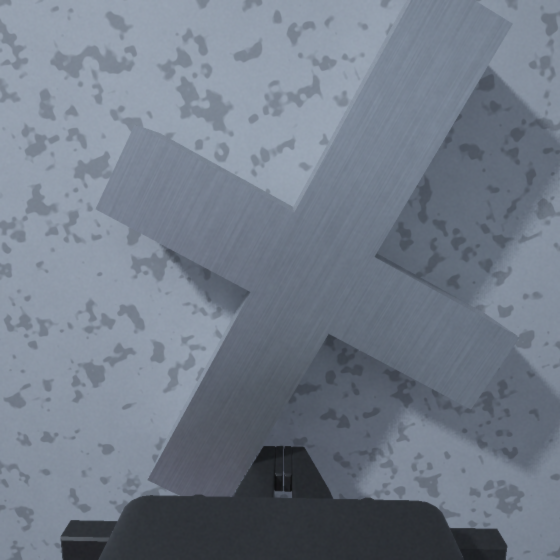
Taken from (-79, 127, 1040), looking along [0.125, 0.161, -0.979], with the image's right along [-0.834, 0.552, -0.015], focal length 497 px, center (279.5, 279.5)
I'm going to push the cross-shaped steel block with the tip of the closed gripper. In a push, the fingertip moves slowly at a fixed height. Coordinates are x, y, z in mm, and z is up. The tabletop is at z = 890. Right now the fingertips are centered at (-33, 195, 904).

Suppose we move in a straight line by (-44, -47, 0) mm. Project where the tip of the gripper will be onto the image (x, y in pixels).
(322, 246)

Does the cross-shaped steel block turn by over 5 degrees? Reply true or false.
false
